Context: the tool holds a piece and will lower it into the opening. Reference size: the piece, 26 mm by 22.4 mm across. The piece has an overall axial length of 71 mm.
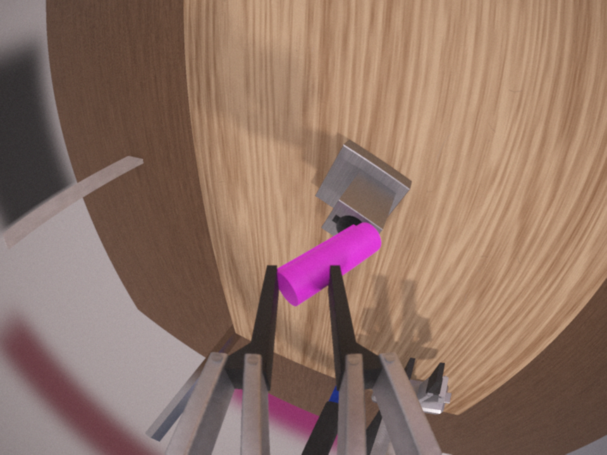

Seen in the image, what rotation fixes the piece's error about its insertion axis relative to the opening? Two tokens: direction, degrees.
clockwise 25
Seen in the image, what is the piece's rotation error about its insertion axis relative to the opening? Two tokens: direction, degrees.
anticlockwise 25
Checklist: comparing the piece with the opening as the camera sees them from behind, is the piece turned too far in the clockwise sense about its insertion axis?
No
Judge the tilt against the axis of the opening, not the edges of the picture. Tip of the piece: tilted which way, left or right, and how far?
24° to the right
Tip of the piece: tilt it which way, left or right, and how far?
24° to the left
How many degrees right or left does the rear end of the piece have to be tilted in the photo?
24° right.
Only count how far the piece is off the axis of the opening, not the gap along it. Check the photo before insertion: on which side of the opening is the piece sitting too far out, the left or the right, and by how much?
The right, 14.7 mm
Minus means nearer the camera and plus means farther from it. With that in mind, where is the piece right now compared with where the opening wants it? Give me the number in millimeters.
-12.0 mm
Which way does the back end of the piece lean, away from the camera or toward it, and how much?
Away from the camera, 10 degrees.
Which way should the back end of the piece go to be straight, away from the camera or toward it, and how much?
Toward the camera, 10 degrees.
